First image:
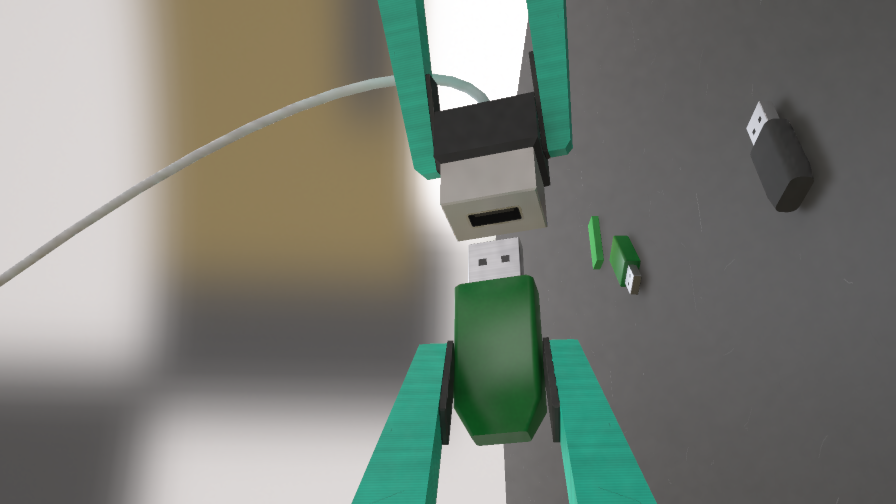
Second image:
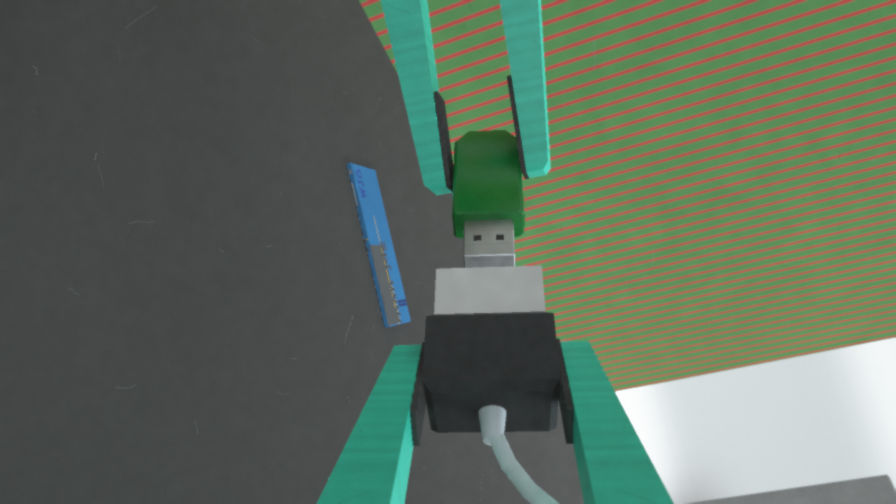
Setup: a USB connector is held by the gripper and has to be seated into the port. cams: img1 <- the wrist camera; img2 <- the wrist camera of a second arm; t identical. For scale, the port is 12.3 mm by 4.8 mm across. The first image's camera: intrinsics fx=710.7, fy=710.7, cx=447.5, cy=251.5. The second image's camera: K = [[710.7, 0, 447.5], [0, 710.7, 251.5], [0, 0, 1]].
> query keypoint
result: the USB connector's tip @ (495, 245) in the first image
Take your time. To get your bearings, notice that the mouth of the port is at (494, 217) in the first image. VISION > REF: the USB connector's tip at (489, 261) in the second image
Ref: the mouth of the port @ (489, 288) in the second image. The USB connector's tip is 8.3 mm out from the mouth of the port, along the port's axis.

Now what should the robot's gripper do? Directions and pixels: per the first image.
It's lined up and straight, so slide it straight in.

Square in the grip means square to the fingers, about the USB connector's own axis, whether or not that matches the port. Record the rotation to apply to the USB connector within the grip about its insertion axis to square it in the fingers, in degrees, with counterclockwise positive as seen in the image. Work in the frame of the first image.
-11°

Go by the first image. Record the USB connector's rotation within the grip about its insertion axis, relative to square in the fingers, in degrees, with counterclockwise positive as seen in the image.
+11°

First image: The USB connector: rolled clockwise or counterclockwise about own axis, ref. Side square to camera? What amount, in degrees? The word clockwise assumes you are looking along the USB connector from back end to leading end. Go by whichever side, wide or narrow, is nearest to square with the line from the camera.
counterclockwise, 12°

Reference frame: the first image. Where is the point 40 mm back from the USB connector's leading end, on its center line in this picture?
(500, 407)

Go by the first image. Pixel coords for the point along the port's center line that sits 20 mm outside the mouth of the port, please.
(497, 287)

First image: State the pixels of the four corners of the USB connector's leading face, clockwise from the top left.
(468, 243), (519, 236), (522, 247), (473, 254)

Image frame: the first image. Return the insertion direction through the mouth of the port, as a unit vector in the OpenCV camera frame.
[0.01, -0.82, 0.58]

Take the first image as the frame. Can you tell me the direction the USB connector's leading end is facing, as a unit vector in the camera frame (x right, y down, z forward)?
[0.01, -0.82, 0.58]

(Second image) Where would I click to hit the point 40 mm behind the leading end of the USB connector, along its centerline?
(487, 153)

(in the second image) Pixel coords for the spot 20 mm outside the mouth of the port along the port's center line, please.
(488, 226)

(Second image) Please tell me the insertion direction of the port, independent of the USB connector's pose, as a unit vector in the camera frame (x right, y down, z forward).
[-0.02, 0.73, -0.68]

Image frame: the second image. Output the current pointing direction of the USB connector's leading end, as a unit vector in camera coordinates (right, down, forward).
[-0.03, 0.73, -0.68]

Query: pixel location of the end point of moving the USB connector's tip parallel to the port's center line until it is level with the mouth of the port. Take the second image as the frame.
(489, 288)

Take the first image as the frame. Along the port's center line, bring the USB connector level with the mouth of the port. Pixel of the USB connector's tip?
(494, 217)
